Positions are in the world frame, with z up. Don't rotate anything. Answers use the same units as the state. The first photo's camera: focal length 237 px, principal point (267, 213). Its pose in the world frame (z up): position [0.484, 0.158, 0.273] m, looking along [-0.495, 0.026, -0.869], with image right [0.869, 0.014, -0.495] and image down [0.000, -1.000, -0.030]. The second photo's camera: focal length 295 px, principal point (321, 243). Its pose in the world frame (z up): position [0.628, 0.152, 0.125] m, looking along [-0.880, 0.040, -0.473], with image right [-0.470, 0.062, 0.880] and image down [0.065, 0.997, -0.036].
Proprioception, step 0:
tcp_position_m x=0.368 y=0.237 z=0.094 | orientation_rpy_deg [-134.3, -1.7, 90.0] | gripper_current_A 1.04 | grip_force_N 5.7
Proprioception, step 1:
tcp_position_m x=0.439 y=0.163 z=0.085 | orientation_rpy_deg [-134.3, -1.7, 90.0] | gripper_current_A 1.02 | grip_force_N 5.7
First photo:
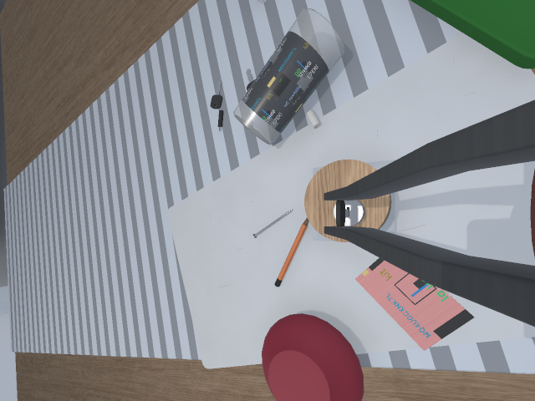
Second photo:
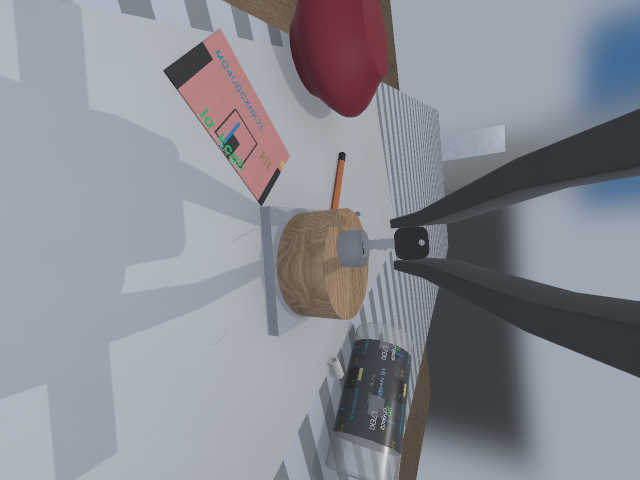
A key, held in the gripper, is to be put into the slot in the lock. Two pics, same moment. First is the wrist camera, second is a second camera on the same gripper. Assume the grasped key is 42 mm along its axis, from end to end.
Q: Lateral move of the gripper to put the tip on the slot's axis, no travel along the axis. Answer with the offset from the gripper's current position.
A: x=0.000 y=0.001 z=0.000

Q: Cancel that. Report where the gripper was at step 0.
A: x=0.368 y=0.237 z=0.094

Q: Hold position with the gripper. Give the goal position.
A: x=0.439 y=0.163 z=0.085
